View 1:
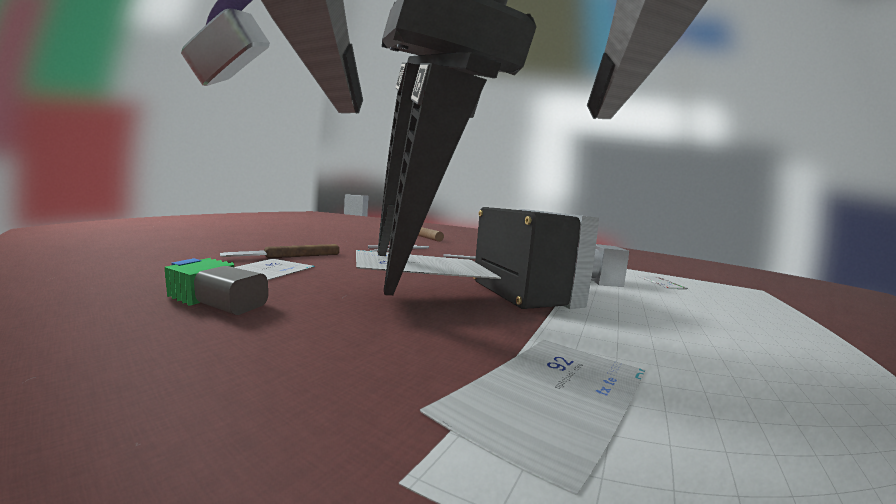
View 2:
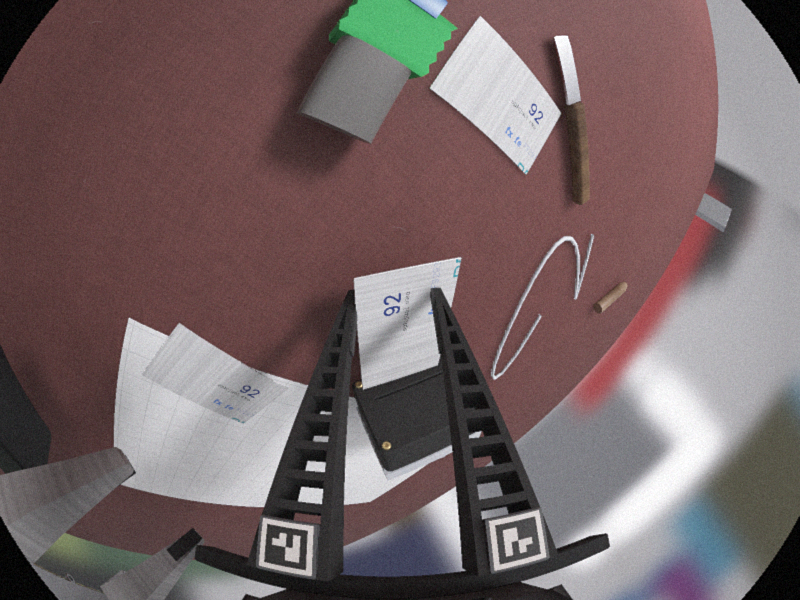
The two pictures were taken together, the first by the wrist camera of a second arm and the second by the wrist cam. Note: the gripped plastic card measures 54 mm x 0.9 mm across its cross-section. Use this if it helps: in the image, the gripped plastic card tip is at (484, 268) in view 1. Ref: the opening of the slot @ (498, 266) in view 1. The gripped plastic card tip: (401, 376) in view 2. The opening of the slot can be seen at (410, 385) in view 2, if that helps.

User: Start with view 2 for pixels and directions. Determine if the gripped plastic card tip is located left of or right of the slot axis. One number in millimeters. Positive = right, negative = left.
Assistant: -6
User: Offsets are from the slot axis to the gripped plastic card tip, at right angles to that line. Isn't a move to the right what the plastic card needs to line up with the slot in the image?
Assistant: Yes
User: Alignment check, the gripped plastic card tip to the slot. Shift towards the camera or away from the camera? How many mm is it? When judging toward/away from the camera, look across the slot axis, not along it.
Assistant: Away, 2 mm
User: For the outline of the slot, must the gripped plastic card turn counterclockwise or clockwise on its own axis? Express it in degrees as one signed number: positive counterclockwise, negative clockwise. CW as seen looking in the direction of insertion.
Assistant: 1
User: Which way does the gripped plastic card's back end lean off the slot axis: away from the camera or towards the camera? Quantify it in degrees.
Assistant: Towards, 1°
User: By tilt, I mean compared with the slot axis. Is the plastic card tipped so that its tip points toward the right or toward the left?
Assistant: Its tip points toward the left.
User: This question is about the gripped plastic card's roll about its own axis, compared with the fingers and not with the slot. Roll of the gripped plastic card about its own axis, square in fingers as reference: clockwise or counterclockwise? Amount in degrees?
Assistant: Counterclockwise, 22°
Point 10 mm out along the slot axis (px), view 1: (485, 266)
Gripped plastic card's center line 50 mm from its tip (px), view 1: (412, 262)
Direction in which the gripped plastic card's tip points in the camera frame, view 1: [0.95, 0.09, 0.29]
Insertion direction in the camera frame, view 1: [0.94, 0.02, 0.35]
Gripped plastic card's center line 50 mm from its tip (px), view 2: (406, 323)
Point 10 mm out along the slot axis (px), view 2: (410, 377)
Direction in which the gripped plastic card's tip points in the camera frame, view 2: [-0.05, 0.77, 0.64]
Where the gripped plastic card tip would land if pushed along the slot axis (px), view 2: (402, 388)
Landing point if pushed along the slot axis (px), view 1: (502, 268)
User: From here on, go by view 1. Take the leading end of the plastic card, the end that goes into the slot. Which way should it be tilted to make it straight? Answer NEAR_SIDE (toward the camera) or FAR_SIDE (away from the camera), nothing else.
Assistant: FAR_SIDE
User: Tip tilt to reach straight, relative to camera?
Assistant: 3° away from the camera.
